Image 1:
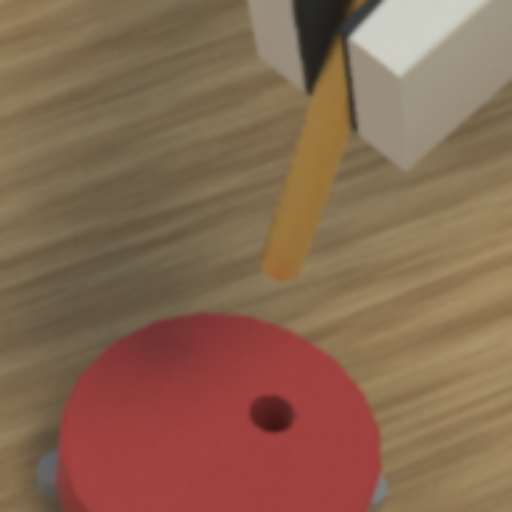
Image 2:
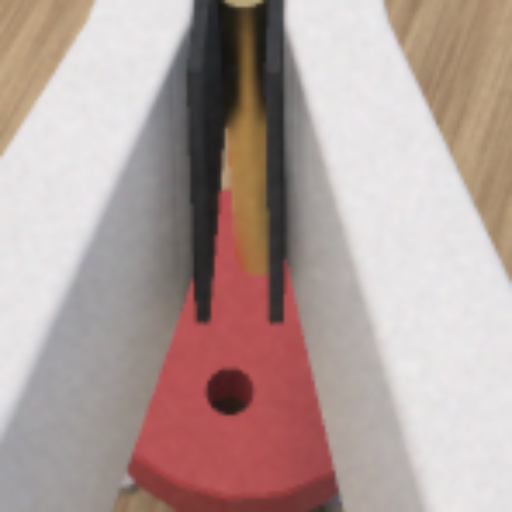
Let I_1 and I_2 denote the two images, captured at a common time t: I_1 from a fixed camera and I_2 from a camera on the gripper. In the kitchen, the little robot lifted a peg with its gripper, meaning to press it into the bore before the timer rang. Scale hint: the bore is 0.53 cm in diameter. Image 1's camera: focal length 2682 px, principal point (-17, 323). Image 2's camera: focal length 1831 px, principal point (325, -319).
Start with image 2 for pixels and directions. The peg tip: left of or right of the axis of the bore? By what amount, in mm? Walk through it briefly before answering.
Leading end at (258, 253), bore at (229, 391)
Gap along the axis ≈ 27.8 mm
Pushed straight in, it lands at (249, 372)
Its miss has a component of 18.0 px right
Scale that way ≈ 9.03 px/mm
Offset = 18.0 / 9.03 = 2.0 mm
Answer: Right, 2.0 mm
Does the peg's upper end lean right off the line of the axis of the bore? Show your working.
Leading end at (258, 253)
30 mm back along its center line: (249, 93)
If it were straight, that would be at (271, 93)
The difference has a component of 21.5 px left
At about 11.29 px/mm, that's 21.5 / 11.29 = 1.9 mm
Its upper end leans asin(1.9 / 30) = 4° that way, so its leading end points right
Answer: No
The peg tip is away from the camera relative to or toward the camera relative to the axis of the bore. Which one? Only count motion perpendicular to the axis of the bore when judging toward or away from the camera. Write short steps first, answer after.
Image 2: leading end at (258, 253), bore at (229, 391)
Image 1: leading end at (281, 263), bore at (272, 413)
Let g be the gap along the axis, d the offset away from image 2's camera, and s the offset to the right in image 2
s ≈ 2.0 mm
In image 2 it looks 13.0 mm out along the axis: 0.39 g + 0.92 d - 0.01 s = 13.0
In image 1 it looks 15.6 mm out along the axis: 0.59 g - 0.69 d + 0.42 s = 15.6
Solving: g = 27.8 mm, d = 2.4 mm
Answer: Away
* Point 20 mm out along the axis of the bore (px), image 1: (298, 307)
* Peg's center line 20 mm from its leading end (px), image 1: (320, 146)
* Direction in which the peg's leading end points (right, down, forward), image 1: [-0.10, 0.56, 0.82]
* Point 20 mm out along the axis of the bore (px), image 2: (235, 309)
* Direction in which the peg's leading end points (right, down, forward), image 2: [0.00, 0.70, 0.72]
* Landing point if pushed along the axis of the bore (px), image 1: (245, 413)
